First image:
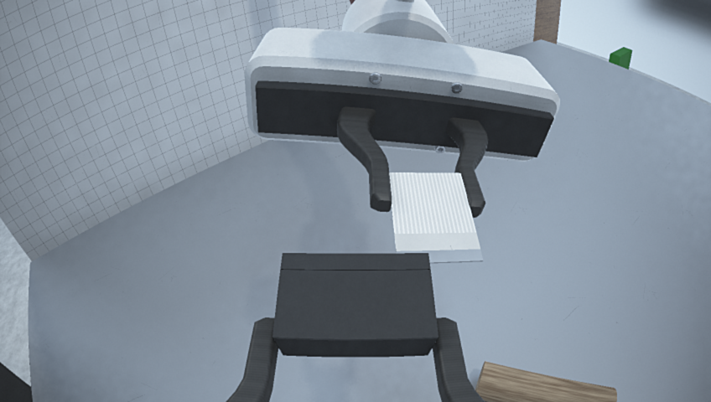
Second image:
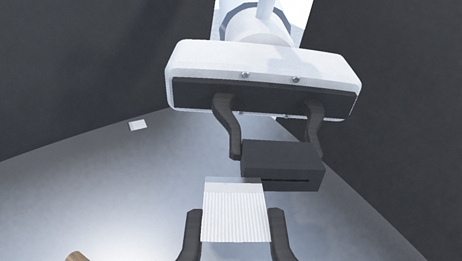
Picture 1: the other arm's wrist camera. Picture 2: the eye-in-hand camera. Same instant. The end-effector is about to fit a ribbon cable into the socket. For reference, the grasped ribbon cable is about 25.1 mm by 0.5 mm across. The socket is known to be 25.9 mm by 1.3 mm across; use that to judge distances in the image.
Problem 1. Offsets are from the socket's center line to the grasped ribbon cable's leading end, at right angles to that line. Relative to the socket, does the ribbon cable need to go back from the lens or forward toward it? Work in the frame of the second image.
Back from the lens, 7.1 mm.

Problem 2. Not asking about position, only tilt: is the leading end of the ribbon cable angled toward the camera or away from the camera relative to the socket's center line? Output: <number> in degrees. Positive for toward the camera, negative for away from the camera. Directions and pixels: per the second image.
0

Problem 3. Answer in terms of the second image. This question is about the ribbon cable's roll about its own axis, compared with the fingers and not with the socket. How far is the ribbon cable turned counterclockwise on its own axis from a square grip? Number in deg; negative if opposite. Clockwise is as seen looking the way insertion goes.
-4
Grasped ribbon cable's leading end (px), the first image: (441, 262)
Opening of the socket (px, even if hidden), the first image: (355, 267)
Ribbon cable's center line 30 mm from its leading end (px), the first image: (427, 184)
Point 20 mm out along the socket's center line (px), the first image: (355, 211)
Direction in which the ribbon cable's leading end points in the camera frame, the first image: [0.02, 0.76, -0.65]
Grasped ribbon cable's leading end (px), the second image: (233, 177)
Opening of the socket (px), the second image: (284, 180)
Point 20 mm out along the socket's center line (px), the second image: (292, 212)
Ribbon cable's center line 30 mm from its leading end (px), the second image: (235, 231)
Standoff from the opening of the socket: 0.4 mm
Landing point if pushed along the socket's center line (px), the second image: (233, 177)
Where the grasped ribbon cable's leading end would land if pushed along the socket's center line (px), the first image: (441, 263)

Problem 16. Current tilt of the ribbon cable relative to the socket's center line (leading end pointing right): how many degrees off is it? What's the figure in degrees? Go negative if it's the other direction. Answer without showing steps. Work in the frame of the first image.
1
